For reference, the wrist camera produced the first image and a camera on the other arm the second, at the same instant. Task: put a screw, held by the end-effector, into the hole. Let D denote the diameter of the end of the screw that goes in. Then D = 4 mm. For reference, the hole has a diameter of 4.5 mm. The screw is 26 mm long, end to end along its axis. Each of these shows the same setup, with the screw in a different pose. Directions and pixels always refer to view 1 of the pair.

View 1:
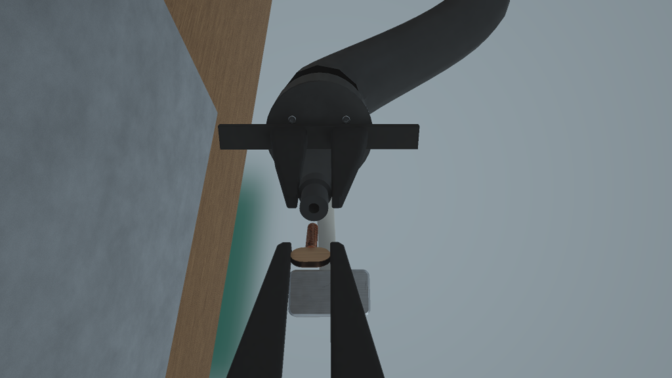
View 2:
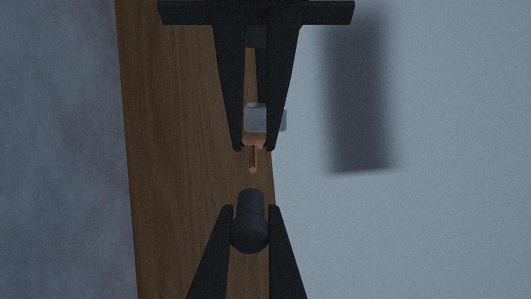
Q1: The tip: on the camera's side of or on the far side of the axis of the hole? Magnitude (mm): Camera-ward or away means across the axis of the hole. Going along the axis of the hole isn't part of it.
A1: camera's side, 0.1 mm
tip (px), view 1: (312, 227)

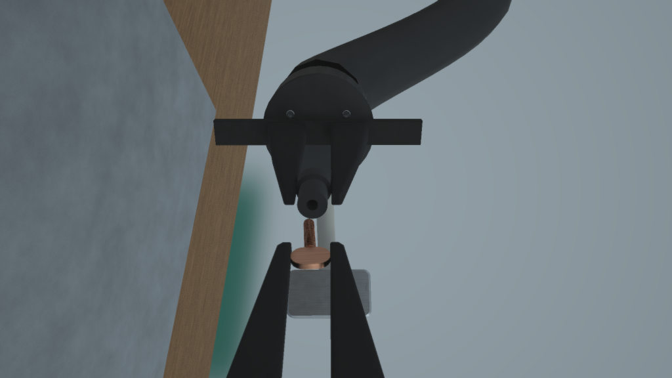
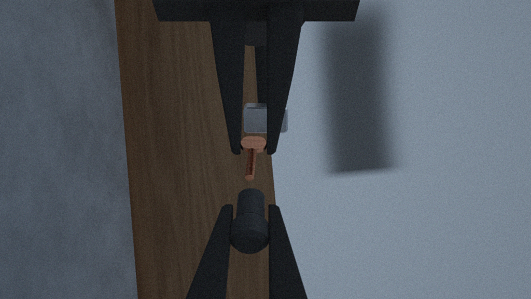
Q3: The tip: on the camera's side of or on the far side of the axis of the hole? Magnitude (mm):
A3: far side, 3.4 mm
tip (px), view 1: (308, 222)
